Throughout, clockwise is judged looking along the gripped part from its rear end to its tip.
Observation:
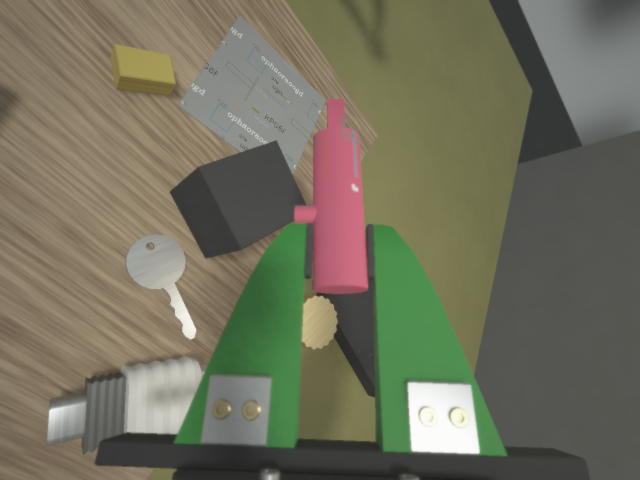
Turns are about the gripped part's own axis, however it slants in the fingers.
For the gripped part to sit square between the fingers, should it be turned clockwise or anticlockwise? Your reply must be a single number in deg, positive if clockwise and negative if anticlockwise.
-1
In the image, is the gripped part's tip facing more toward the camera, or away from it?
Away
